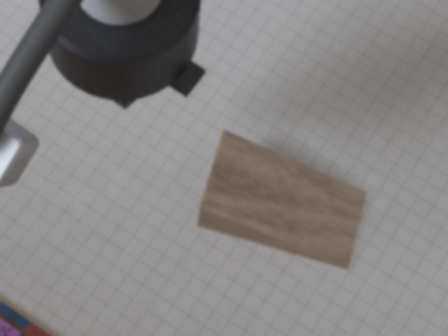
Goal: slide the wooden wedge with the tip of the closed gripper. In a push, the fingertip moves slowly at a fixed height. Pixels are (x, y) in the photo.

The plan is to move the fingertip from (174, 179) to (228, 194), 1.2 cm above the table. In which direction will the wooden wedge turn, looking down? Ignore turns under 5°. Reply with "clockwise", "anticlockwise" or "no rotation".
no rotation
